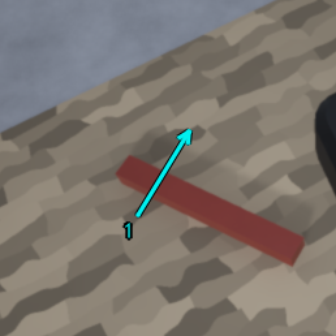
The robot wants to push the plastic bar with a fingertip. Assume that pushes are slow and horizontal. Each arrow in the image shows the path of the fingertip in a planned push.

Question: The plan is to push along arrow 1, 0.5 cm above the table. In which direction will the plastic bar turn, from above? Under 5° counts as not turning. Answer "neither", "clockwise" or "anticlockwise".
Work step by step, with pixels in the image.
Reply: The push goes from [138, 215] to [189, 131].
In the image, it goes mostly up.
The center of mass is at [208, 209].
The push's line passes left of the center of mass.
Pushing up, left of the center of mass, turns it clockwise.
Answer: clockwise
